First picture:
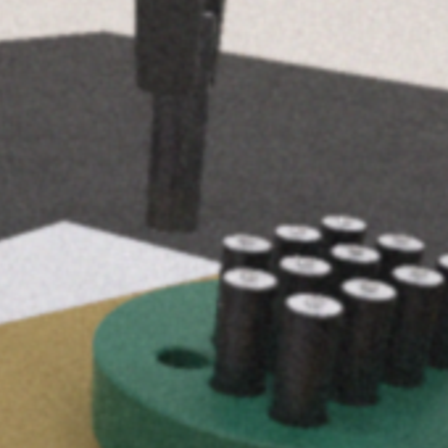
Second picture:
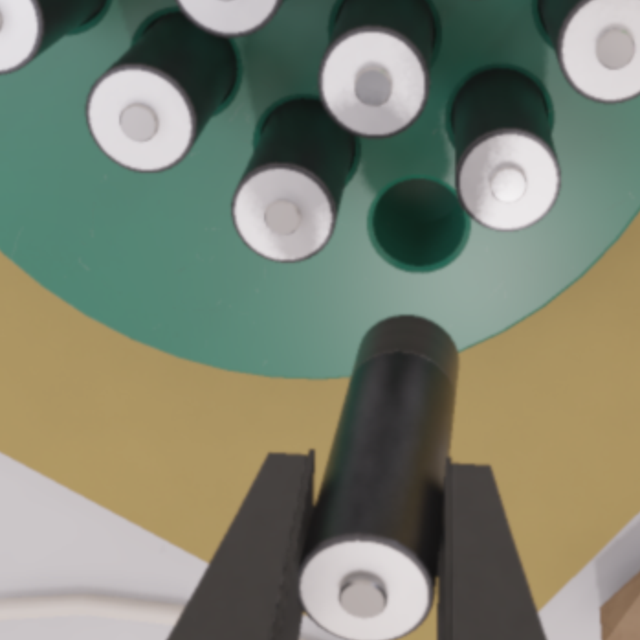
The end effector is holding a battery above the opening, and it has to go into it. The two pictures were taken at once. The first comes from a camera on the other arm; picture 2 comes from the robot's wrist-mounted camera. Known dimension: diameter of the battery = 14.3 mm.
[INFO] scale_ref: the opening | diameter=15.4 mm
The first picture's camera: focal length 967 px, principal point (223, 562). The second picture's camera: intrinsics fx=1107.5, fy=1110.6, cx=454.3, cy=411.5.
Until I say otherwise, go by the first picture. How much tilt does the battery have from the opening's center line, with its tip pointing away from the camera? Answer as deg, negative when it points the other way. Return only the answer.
-3
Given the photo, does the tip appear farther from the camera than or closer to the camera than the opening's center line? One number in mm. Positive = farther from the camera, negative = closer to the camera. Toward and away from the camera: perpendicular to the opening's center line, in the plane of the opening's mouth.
1.7
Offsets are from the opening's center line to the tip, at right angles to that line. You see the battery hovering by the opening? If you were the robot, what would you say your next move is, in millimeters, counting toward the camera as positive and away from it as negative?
+1.7 mm
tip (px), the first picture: (171, 227)
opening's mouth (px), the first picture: (183, 357)
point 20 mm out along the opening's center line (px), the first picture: (188, 288)
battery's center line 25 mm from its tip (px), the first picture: (178, 125)
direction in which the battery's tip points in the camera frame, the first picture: [-0.10, 0.85, 0.51]
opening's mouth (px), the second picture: (418, 225)
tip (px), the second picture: (408, 359)
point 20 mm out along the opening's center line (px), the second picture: (415, 275)
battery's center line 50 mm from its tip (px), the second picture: (364, 592)
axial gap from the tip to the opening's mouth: 35.2 mm
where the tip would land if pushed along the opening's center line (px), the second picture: (415, 258)
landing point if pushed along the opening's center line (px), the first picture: (163, 353)
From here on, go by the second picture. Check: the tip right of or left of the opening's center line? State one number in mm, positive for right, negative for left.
-0.2
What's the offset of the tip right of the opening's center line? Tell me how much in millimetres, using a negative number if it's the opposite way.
-0.2
